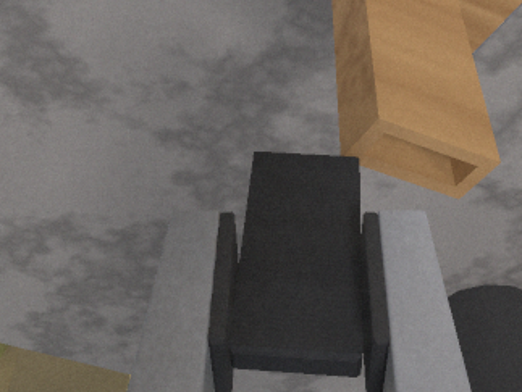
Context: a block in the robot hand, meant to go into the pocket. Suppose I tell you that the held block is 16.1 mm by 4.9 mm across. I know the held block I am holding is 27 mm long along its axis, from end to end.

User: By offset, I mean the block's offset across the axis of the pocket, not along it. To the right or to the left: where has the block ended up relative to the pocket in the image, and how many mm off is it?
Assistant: To the left, 17.6 mm
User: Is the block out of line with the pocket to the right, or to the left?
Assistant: left
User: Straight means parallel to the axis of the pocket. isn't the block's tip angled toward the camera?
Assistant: no
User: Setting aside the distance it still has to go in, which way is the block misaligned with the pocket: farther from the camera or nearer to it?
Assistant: Nearer
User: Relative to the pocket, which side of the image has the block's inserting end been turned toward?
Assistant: Right
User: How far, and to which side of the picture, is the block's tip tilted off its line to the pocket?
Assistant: 3° to the right
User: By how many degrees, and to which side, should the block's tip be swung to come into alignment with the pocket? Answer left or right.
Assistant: 3 degrees, left
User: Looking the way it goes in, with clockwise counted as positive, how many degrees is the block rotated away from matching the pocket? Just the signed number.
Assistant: -29
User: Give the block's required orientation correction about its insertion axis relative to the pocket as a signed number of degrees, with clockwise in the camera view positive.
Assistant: 29°
